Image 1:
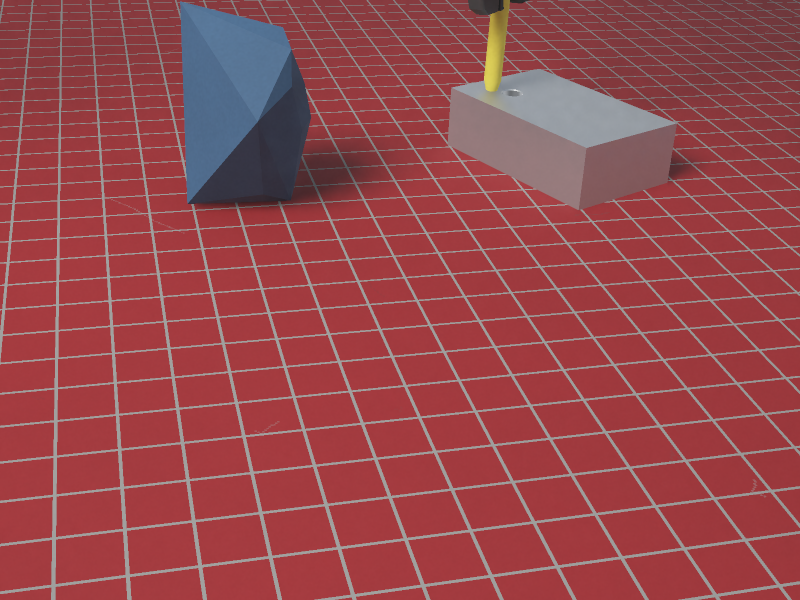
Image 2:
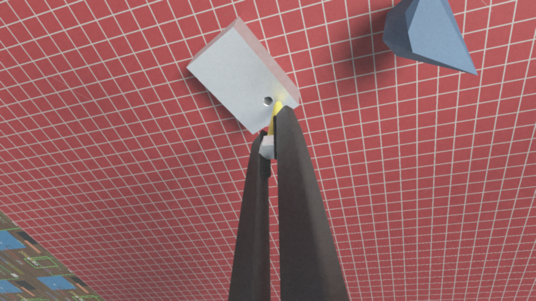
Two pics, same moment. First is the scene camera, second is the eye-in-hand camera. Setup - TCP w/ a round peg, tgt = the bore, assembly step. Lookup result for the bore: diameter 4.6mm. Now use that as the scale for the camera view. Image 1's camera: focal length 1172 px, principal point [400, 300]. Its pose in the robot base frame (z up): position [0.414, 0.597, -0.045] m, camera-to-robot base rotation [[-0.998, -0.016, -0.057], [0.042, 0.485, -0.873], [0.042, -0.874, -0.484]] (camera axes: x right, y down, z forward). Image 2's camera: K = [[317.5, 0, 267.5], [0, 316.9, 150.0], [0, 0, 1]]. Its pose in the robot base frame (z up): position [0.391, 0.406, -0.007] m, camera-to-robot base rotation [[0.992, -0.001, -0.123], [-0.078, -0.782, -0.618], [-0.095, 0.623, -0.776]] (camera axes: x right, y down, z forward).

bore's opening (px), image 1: [512, 92]
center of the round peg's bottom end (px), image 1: [491, 89]
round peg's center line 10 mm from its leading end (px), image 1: [495, 48]
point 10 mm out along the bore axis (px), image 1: [516, 51]
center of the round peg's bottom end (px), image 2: [278, 103]
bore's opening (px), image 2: [268, 101]
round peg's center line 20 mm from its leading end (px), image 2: [274, 127]
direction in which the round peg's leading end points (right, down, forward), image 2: [0.11, -0.59, 0.80]
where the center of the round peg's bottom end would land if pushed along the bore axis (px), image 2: [278, 103]
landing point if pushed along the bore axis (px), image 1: [491, 90]
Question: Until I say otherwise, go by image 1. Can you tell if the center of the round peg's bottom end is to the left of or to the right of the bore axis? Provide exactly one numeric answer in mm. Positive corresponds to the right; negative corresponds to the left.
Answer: -4.9
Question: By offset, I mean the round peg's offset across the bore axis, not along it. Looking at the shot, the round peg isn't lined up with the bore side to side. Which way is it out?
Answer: Left
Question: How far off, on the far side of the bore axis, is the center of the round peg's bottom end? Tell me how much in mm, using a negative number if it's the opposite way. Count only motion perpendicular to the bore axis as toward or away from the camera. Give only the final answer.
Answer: 0.7
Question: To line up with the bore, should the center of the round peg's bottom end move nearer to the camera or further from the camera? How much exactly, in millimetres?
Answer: 0.7 mm nearer
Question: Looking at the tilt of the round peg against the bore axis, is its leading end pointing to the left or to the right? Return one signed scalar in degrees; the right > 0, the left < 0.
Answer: -1
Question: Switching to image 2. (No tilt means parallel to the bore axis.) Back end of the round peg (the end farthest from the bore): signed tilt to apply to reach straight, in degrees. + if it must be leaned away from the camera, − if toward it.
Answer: 2°
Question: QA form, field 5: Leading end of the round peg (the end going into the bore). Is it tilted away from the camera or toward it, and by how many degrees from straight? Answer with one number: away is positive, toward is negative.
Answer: 2°
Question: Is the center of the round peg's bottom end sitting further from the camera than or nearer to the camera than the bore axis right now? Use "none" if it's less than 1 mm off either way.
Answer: none
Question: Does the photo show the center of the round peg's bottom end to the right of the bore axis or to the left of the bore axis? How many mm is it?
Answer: 5.0 mm right
